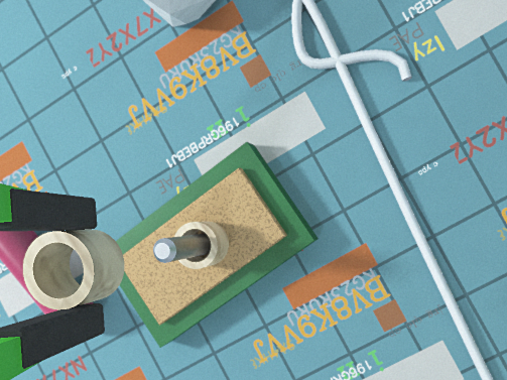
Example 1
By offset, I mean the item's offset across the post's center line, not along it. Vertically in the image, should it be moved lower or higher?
Higher
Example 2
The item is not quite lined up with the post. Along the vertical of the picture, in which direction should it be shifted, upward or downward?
Upward
